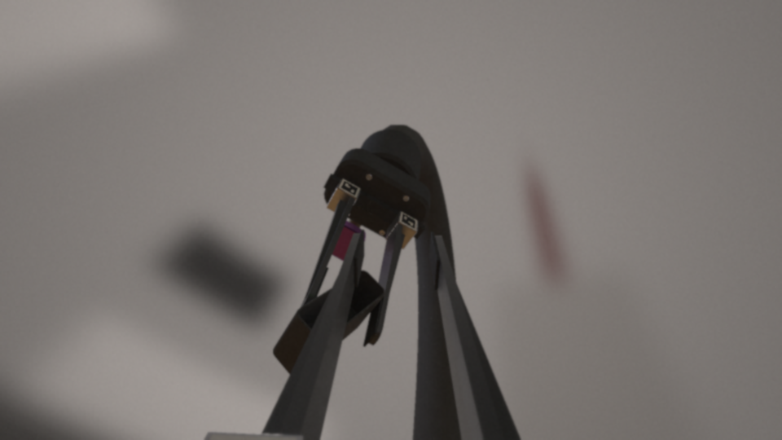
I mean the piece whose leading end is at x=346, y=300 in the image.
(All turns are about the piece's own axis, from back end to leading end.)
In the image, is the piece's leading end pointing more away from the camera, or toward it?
toward
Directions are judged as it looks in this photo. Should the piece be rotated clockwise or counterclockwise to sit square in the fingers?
counterclockwise
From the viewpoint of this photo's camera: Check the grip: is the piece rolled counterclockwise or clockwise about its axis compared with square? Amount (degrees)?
clockwise, 28°
